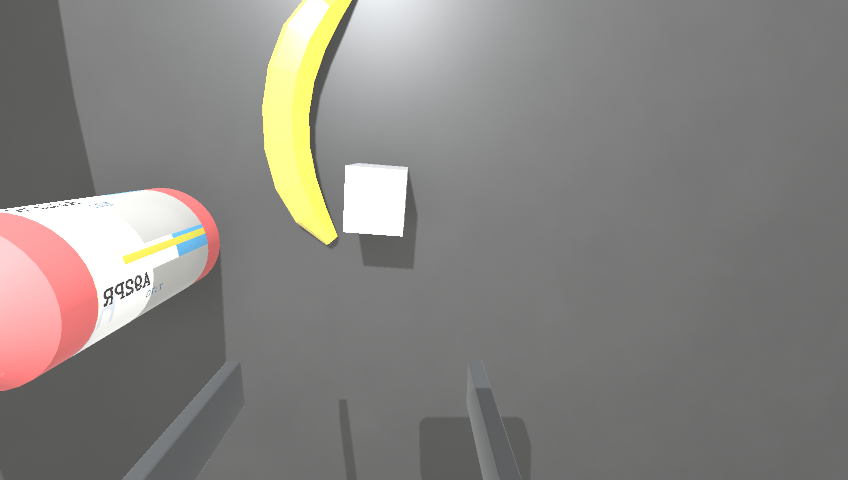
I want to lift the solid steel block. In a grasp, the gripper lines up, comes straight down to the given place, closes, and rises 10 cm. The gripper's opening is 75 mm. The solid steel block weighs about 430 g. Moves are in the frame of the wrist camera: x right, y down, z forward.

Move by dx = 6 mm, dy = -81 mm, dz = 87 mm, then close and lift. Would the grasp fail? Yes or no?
No

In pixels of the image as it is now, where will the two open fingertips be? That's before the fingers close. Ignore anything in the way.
(326, 180) and (459, 181)

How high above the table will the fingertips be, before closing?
32 mm
